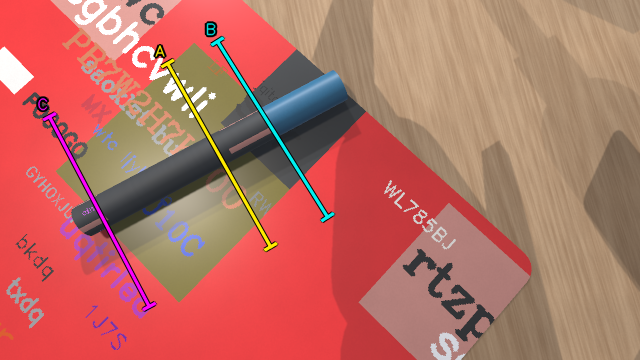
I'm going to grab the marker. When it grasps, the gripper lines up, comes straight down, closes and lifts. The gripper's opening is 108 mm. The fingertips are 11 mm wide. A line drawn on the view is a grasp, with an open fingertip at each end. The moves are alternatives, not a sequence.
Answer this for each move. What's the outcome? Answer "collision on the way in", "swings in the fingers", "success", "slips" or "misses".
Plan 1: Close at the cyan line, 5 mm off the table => success
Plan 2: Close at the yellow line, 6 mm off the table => success
